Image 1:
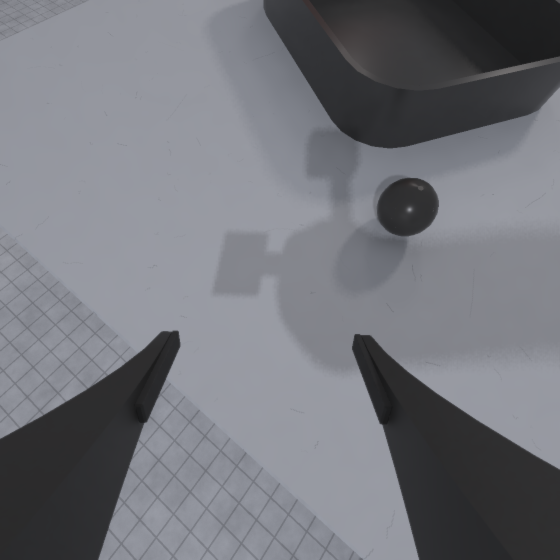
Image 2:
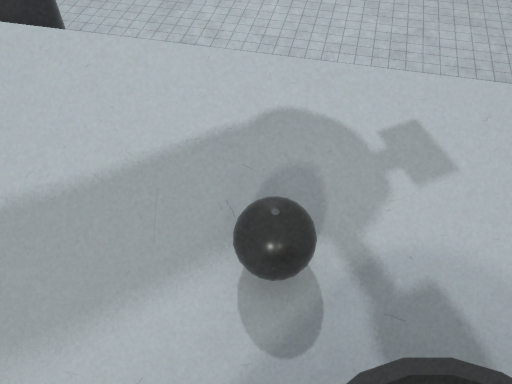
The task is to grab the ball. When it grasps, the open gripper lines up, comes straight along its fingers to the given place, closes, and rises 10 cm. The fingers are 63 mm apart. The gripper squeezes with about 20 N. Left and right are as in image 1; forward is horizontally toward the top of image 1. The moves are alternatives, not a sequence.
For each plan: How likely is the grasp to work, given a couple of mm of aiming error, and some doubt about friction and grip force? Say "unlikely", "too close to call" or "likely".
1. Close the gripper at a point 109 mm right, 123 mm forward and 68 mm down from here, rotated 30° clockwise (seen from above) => likely
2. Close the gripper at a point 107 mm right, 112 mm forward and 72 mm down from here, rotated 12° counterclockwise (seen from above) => likely
